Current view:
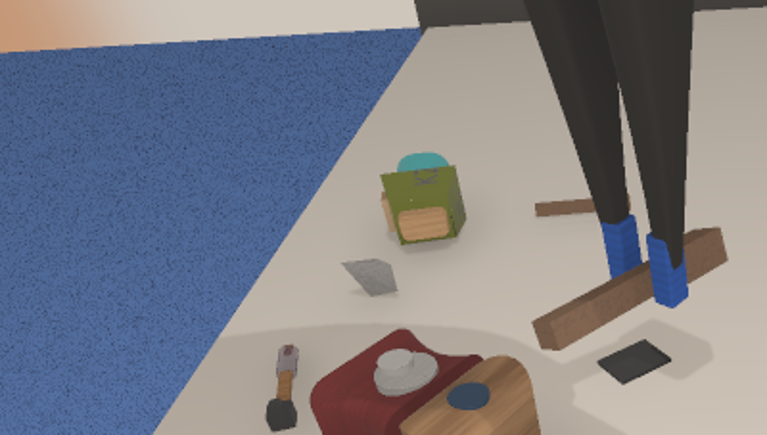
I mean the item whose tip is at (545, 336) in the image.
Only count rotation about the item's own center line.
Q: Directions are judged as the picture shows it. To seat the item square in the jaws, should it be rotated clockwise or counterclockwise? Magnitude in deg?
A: Clockwise, 18 degrees

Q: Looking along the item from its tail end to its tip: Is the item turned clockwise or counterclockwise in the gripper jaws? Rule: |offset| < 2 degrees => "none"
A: Clockwise

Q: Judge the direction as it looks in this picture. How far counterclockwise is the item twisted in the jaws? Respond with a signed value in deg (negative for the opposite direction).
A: 18
